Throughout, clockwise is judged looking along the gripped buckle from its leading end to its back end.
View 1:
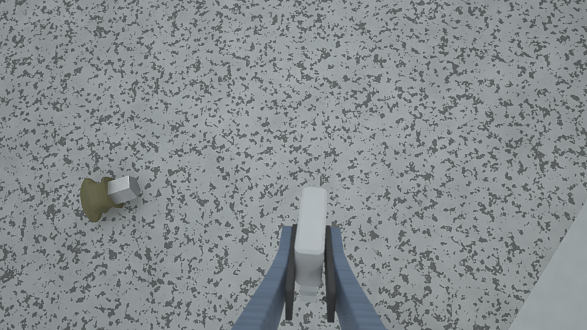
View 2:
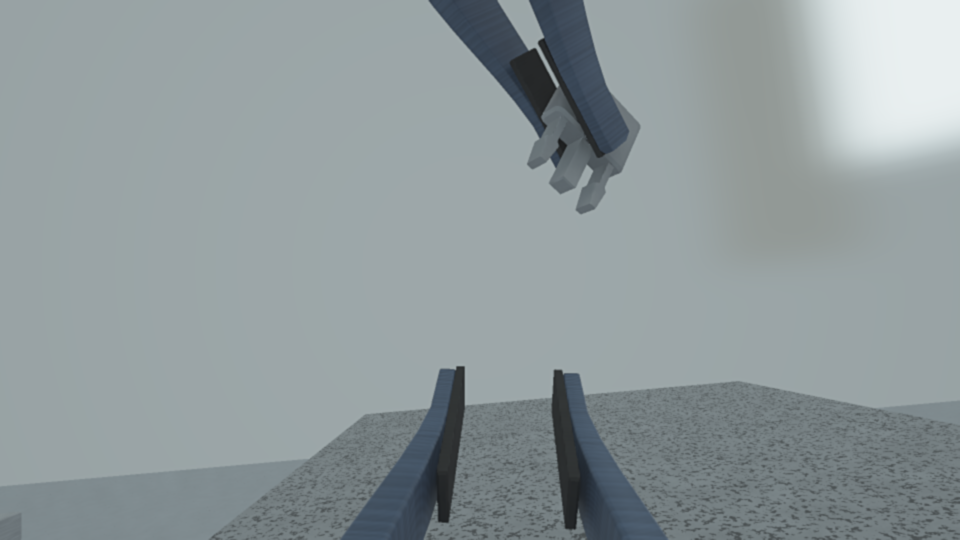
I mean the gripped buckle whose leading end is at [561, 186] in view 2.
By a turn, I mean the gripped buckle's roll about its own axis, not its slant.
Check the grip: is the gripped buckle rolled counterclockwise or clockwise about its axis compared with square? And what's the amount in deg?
4 deg counterclockwise
